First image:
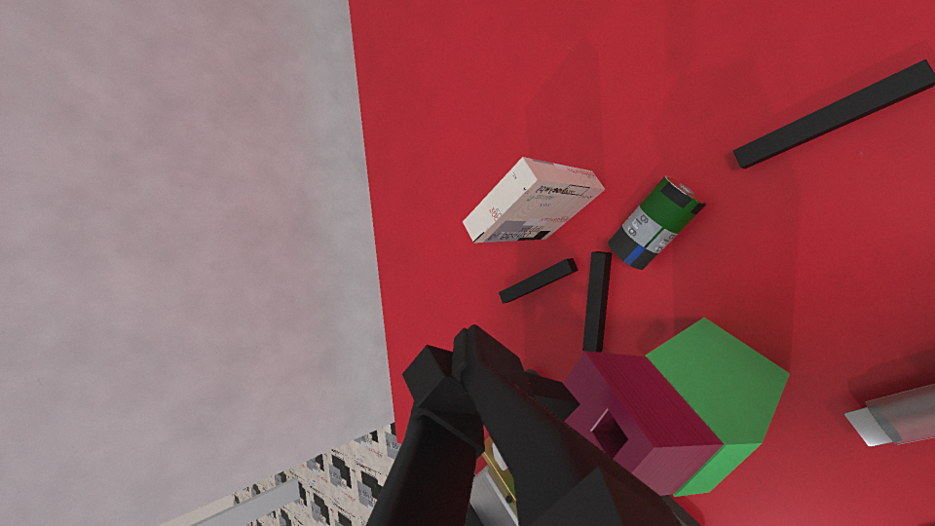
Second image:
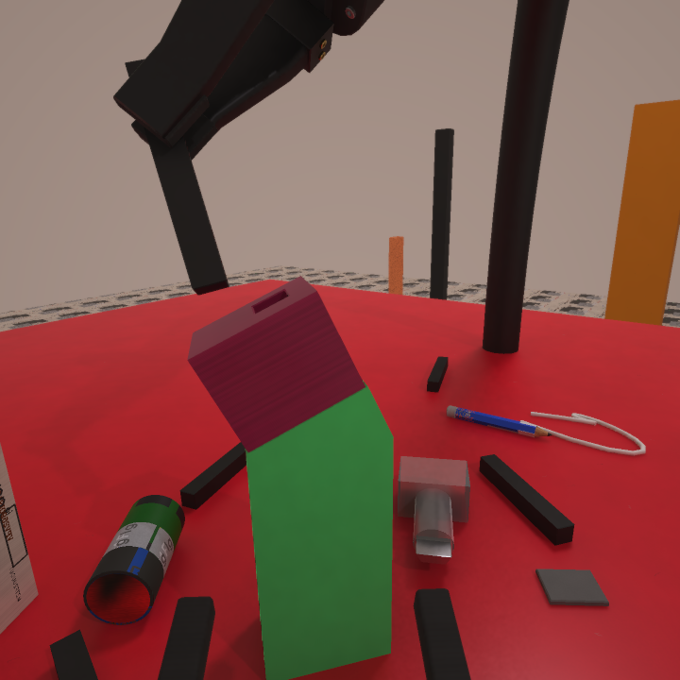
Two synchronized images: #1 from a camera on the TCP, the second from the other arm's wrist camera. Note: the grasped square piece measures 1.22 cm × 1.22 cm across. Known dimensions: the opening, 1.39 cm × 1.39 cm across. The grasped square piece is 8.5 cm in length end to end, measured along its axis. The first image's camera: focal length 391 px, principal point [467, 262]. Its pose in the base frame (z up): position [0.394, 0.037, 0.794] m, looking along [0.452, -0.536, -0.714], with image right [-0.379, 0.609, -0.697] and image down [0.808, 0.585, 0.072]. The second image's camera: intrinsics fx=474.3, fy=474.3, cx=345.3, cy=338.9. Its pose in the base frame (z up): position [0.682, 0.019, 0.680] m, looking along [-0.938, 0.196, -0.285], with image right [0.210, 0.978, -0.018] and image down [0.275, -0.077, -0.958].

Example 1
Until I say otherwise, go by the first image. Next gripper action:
Tilt the grasped square piece's tail end 3 deg toward the bottom of the picture and 24 deg to the far side, pivoting on its leading end. Twist it 3 deg clockwise, as seen from its tail end. Shift the grasped square piece 13 mm toward the bottom of the picture and 10 mm to the near side. Then guide it straight in.
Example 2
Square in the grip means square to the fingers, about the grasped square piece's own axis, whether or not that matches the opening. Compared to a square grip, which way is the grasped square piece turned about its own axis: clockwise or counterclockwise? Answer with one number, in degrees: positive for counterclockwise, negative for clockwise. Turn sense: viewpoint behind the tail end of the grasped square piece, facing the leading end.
+3
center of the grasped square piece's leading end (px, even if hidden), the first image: [561, 402]
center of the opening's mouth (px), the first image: [608, 435]
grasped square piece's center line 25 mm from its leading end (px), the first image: [532, 397]
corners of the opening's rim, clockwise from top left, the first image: [607, 409], [627, 439], [609, 461], [591, 431]
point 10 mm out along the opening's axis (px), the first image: [590, 435]
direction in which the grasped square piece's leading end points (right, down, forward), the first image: [0.63, 0.34, 0.70]
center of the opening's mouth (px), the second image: [269, 301]
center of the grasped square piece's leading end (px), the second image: [211, 288]
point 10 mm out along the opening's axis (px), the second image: [257, 277]
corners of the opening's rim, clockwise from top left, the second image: [252, 305], [283, 289], [288, 295], [254, 313]
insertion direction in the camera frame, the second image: [0.42, 0.84, 0.36]
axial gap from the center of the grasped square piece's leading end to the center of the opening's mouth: 14 mm
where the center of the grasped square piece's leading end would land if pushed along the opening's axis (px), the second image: [231, 321]
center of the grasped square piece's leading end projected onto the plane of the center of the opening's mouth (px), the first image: [587, 403]
